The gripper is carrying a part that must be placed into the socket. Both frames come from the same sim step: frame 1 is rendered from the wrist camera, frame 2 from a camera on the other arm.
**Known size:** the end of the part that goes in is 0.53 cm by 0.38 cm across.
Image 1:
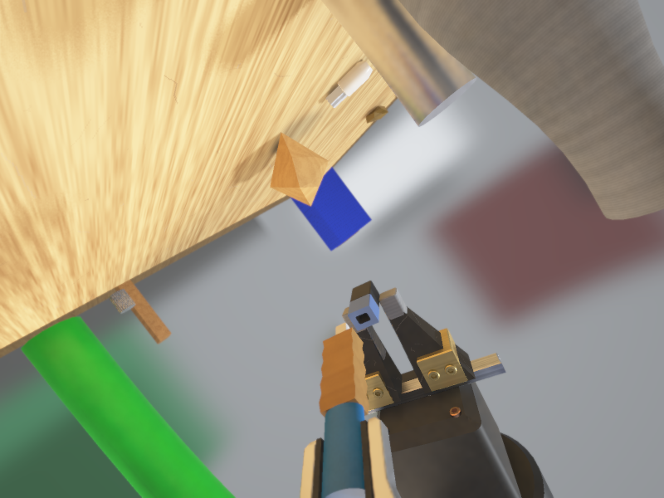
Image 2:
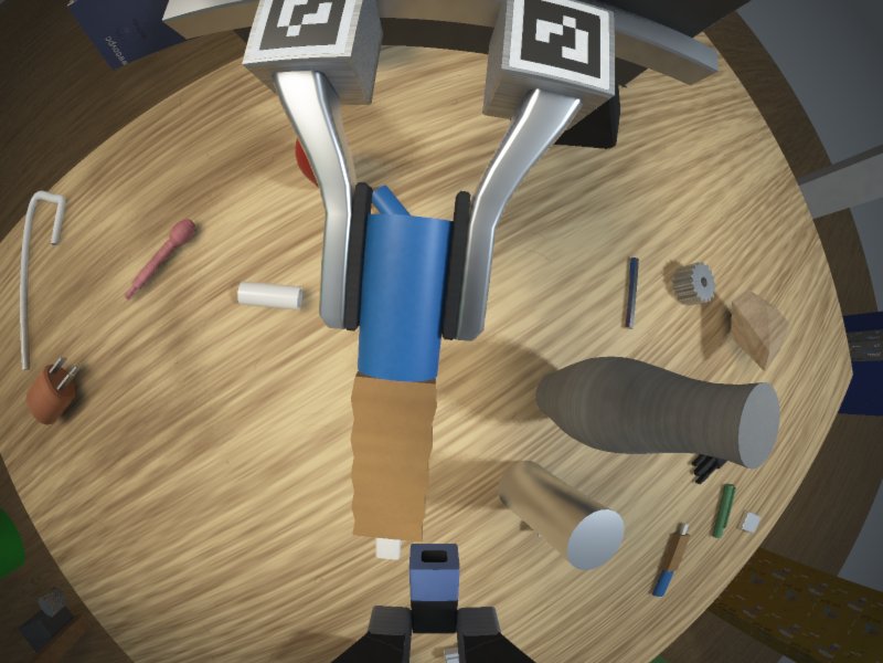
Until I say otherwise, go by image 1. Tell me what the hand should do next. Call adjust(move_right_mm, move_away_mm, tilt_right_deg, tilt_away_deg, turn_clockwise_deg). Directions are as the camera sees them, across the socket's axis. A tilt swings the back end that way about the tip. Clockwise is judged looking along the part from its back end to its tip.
adjust(8.2, -6.0, -8, -2, 0)
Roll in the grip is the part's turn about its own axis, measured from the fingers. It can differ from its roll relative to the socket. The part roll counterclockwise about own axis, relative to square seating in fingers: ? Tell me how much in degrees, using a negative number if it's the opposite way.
0
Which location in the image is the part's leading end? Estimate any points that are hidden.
(342, 327)
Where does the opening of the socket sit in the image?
(363, 318)
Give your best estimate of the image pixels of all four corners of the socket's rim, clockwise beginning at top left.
(354, 317), (366, 312), (371, 319), (359, 324)
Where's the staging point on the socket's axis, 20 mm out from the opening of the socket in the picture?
(360, 348)
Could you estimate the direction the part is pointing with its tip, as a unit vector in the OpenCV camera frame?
[0.02, -0.43, 0.90]
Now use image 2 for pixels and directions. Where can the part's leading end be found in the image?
(388, 553)
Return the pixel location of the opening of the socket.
(434, 556)
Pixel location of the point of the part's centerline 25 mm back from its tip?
(391, 462)
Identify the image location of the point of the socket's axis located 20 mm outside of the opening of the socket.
(435, 481)
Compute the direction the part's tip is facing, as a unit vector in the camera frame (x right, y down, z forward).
[-0.11, 0.97, 0.23]
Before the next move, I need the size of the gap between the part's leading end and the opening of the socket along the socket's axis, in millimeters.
0.5
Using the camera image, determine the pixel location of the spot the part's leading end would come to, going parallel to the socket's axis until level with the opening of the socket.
(388, 554)
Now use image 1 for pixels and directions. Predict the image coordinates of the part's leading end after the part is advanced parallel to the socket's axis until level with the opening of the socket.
(342, 326)
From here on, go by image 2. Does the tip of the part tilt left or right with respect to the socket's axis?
left
